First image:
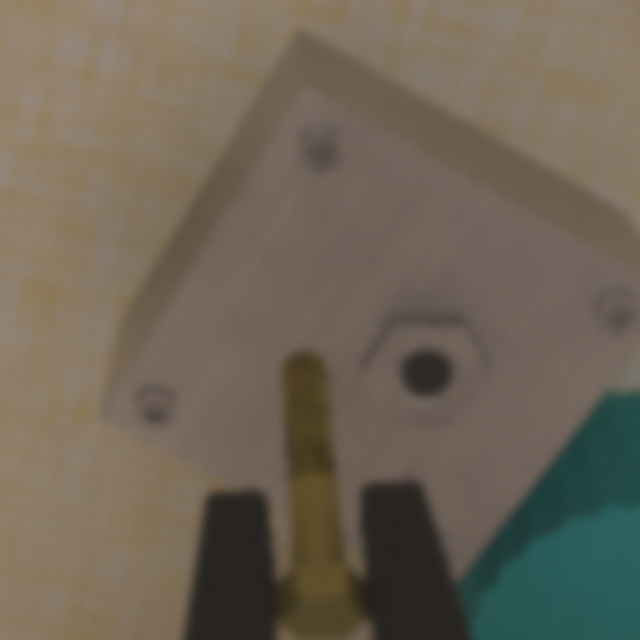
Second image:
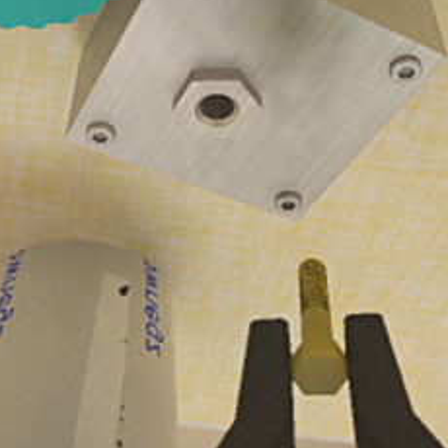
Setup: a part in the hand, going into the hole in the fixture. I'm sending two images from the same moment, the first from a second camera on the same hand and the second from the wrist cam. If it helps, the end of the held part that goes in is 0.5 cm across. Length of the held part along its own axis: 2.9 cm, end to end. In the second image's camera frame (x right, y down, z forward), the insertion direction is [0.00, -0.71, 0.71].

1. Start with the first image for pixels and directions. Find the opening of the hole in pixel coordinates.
[427, 378]
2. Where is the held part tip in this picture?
[303, 364]
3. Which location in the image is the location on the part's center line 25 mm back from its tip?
[319, 576]
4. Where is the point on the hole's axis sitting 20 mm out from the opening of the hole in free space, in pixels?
[447, 464]
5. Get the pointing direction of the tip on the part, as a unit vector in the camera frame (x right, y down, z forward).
[0.01, -0.69, 0.72]
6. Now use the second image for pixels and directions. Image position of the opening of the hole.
[217, 110]
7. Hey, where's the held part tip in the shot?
[312, 269]
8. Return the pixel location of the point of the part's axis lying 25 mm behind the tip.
[318, 356]
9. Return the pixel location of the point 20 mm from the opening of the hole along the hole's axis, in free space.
[216, 191]
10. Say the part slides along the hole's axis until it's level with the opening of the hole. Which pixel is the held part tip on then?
[302, 165]
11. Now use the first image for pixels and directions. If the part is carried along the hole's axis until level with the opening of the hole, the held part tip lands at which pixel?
[298, 265]
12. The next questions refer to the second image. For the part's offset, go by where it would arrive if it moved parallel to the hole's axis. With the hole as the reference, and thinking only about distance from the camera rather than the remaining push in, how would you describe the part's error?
Further from the camera than the target
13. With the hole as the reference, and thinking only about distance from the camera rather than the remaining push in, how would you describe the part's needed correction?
Closer to the camera
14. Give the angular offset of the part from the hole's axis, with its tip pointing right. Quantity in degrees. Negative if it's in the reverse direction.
1.8
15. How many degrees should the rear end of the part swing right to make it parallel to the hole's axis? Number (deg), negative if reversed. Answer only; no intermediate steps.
1.8
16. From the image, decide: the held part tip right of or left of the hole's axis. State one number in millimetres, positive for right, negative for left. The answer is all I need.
15.9
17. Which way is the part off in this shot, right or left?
It's off to the right.
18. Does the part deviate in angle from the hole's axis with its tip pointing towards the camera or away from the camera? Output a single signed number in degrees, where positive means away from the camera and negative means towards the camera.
22.6
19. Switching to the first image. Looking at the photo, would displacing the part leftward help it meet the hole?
No
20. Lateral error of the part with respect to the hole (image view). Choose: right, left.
Left
